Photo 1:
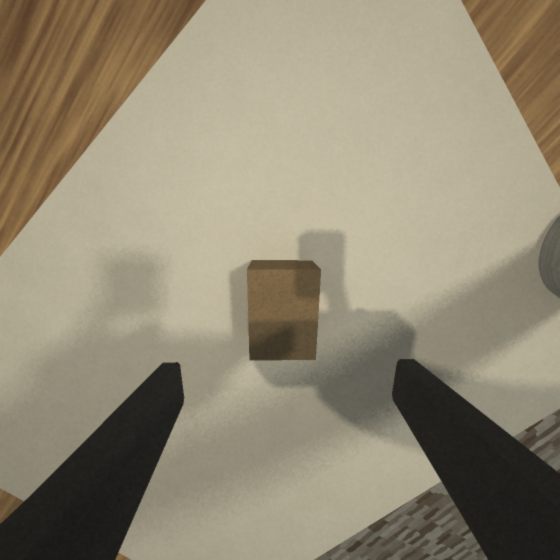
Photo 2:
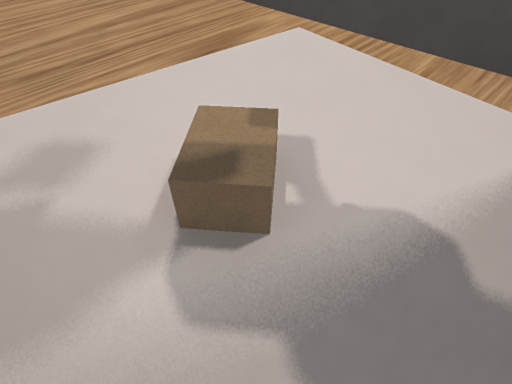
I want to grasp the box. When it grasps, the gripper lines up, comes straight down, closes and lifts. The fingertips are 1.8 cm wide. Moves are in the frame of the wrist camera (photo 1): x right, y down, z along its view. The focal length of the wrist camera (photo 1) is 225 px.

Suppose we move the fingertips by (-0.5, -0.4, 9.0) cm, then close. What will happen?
It's held firmly, and lifts cleanly.
